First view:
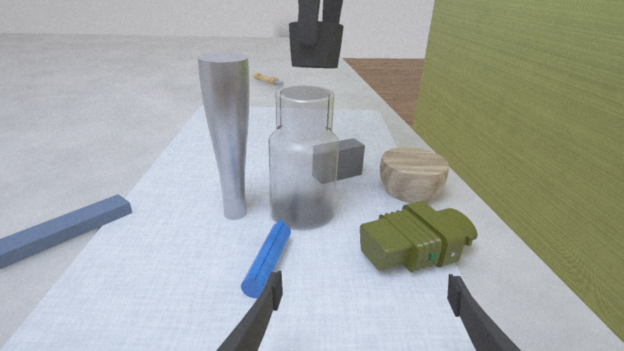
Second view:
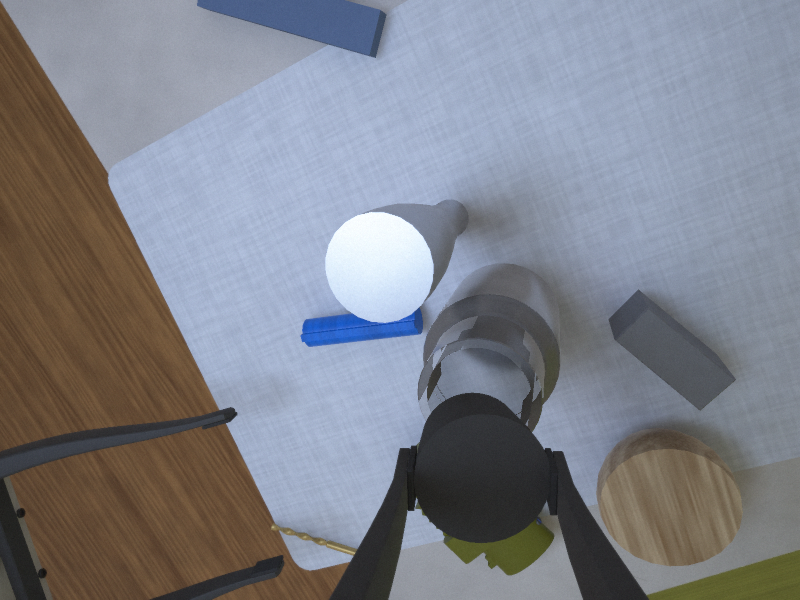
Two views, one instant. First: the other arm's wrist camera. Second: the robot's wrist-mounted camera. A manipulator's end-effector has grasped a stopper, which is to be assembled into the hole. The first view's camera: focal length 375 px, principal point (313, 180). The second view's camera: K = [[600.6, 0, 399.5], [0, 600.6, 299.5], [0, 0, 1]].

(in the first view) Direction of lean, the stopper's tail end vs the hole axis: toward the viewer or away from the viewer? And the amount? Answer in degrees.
15 degrees away
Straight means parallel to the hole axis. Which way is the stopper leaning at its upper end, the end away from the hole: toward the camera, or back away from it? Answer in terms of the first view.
Back away from it
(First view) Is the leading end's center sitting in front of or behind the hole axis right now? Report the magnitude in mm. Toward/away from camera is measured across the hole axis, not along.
2.2 mm in front
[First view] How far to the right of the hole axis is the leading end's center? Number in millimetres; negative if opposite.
+6.0
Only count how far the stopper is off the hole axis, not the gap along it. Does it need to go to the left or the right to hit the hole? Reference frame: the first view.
left
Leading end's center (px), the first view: (314, 67)
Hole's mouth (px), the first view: (305, 92)
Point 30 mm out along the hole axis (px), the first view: (306, 47)
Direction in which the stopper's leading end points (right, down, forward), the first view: [-0.04, 0.97, 0.25]
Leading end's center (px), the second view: (471, 441)
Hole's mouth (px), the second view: (478, 397)
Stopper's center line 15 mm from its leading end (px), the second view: (477, 461)
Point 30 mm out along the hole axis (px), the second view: (465, 439)
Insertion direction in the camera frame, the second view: [0.24, -0.24, 0.94]
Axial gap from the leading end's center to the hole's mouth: 18.2 mm
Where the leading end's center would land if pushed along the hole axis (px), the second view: (478, 415)
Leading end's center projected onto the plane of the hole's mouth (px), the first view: (313, 93)
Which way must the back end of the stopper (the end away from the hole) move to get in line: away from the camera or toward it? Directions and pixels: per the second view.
Away from the camera
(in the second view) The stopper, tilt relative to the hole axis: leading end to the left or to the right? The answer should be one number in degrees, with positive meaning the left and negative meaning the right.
+12
